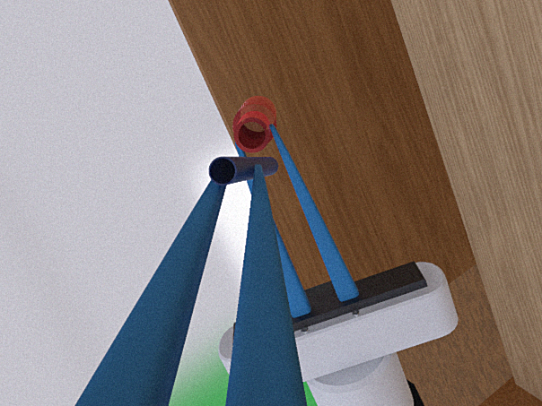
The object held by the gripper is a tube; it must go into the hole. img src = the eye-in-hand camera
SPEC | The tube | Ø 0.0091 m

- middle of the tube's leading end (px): [269, 166]
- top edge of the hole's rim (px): [251, 121]
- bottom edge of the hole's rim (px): [251, 148]
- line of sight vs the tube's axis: 9.5 deg
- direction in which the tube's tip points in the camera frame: [0.17, 0.01, 0.99]
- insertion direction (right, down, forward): [0.02, -0.20, 0.98]
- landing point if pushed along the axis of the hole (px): [269, 157]
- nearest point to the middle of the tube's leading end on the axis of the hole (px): [249, 141]
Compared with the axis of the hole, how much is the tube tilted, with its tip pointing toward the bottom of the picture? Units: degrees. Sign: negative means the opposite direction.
11.8
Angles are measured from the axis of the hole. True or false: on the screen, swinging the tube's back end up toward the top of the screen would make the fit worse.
True
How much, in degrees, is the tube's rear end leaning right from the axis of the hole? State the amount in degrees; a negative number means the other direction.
-8.8
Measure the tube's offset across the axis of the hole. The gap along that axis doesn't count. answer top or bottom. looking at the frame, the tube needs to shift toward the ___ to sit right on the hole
top
